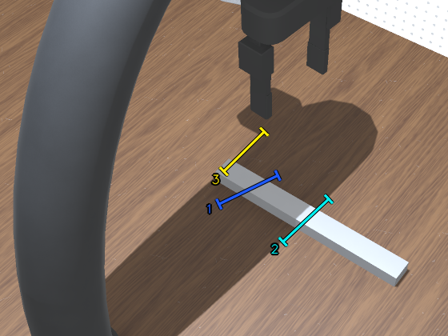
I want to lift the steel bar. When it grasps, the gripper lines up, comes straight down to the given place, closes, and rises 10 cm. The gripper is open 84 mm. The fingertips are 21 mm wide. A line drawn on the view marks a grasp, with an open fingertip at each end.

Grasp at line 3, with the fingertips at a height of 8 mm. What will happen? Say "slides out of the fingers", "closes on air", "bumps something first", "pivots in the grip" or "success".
bumps something first
